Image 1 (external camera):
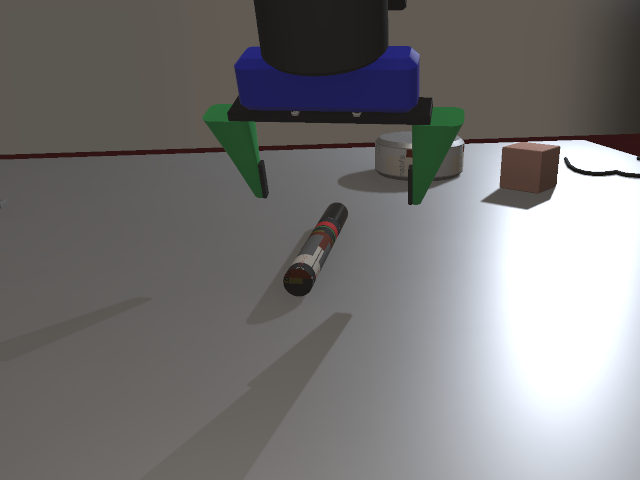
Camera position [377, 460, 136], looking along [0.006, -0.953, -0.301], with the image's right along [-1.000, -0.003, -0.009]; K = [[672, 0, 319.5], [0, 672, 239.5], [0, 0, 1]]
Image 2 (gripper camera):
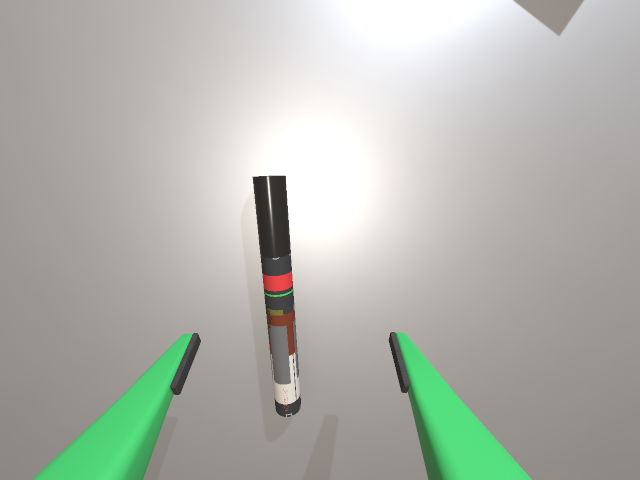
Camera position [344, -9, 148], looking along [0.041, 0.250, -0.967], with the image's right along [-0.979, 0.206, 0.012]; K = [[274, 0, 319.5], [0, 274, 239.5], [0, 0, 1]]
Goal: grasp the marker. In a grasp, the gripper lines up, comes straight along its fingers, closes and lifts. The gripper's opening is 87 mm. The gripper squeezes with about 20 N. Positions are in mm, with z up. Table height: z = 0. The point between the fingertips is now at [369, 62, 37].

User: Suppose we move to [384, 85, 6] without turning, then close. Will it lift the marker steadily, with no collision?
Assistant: Yes
